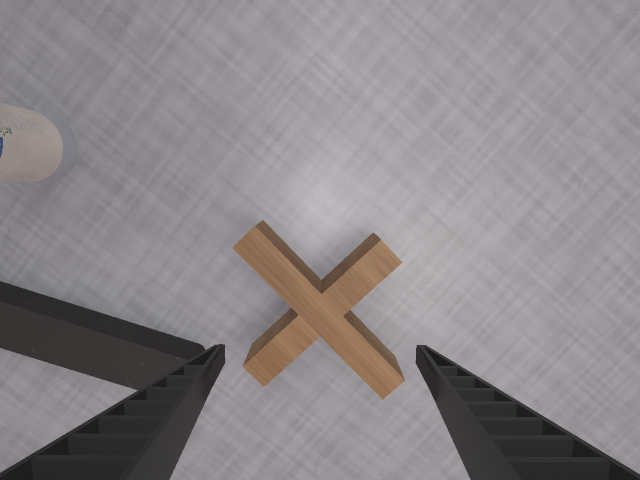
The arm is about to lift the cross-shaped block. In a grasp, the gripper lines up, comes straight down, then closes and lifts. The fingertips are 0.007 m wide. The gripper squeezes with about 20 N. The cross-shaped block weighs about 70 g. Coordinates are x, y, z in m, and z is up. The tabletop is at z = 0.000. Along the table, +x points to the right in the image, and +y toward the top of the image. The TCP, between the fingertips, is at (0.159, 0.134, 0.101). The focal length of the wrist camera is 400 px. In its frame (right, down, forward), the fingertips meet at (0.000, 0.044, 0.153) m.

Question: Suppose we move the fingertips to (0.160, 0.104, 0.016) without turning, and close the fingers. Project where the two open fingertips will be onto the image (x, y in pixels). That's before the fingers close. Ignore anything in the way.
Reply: (262, 340) and (383, 340)

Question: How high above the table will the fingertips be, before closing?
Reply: 0.016 m

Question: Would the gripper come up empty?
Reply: Yes

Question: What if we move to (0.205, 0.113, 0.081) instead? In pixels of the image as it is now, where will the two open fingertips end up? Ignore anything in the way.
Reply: (343, 380) and (510, 380)

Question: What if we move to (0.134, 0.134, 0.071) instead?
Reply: (186, 325) and (346, 325)

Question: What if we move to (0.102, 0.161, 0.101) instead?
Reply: (70, 283) and (266, 283)

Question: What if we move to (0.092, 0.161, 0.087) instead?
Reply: (68, 274) and (247, 275)

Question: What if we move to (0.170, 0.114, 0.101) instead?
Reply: (256, 401) and (444, 402)

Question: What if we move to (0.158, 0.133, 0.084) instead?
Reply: (233, 338) and (405, 338)

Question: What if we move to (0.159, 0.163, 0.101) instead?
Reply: (222, 279) and (418, 279)

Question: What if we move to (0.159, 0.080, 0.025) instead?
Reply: (258, 384) and (382, 385)
